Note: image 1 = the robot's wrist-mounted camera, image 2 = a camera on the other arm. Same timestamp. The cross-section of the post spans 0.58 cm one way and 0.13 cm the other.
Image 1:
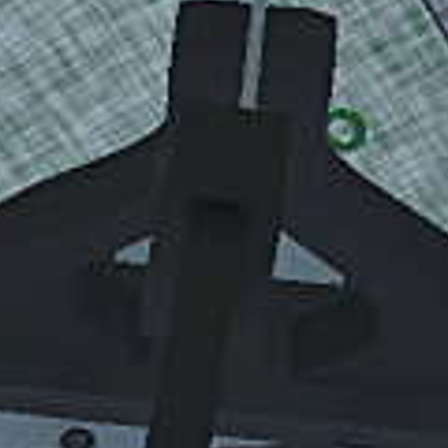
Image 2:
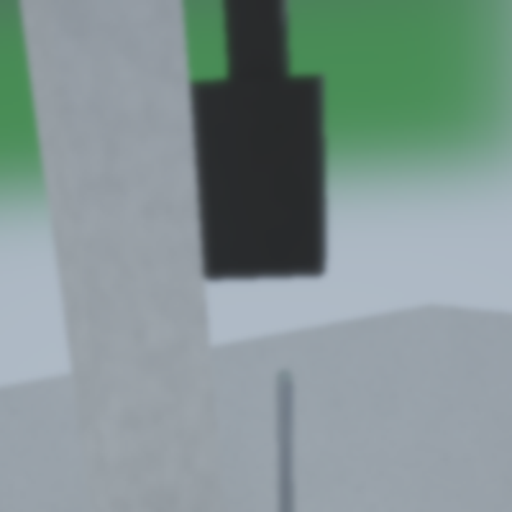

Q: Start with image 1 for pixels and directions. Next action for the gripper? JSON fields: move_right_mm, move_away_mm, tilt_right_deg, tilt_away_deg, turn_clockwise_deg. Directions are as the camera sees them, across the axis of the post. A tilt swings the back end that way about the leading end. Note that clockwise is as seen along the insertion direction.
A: {"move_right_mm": 1.2, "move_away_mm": 4.1, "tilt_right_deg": 2, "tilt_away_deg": -3, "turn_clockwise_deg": -3}
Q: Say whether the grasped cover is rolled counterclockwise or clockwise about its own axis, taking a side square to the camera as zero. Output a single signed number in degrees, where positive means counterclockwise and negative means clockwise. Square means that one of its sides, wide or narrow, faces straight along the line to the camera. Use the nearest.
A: 0
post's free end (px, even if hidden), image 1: (240,173)
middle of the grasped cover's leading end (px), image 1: (225,178)
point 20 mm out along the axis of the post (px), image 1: (226,301)
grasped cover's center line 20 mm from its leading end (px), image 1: (200,324)
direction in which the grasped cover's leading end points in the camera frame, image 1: [0.13, -0.66, 0.74]
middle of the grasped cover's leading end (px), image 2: (269,265)
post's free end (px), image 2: (284,375)
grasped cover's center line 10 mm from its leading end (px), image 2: (263,131)
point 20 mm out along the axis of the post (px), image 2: (281,103)
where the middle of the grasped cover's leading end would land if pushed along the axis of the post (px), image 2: (270,366)
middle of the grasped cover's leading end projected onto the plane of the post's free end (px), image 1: (231,130)
